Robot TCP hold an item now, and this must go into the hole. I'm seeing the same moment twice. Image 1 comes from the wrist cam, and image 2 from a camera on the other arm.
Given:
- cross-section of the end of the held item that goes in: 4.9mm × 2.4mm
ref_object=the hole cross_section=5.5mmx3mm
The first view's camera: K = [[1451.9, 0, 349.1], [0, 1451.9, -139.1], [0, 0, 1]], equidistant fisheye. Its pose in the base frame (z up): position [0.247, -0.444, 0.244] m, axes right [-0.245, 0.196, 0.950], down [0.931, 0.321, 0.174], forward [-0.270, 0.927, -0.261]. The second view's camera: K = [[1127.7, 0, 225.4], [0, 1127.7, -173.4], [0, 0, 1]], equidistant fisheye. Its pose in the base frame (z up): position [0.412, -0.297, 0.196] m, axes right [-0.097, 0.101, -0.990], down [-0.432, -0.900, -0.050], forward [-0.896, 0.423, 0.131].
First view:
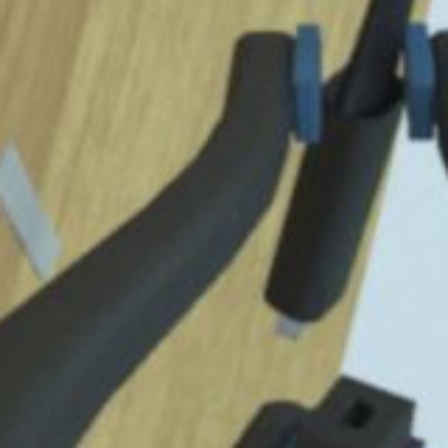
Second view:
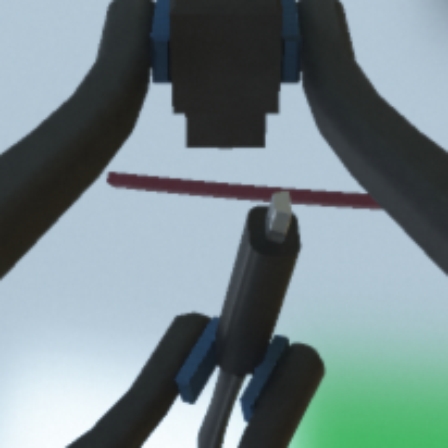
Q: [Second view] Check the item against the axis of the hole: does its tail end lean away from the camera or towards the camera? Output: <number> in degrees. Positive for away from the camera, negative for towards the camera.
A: -1
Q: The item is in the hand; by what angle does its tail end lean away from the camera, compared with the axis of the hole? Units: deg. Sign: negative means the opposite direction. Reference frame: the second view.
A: -1
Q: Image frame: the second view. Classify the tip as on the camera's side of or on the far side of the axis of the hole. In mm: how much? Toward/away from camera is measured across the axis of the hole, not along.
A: camera's side, 3 mm
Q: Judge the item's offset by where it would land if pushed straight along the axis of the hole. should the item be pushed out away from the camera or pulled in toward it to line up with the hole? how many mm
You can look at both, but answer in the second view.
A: pushed out away from the camera, 3 mm
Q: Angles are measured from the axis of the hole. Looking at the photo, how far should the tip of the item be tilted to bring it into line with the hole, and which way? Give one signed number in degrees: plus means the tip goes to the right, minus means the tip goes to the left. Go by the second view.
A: -10°
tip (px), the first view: (293, 328)
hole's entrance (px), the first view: (357, 414)
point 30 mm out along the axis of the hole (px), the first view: (383, 213)
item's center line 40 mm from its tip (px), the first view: (378, 47)
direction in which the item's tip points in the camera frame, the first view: [-0.23, 0.88, 0.42]
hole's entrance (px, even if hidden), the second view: (225, 118)
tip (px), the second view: (282, 202)
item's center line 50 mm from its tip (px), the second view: (222, 401)
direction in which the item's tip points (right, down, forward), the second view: [0.17, -0.88, -0.44]
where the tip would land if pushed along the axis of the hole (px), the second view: (285, 135)
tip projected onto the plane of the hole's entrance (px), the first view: (286, 408)
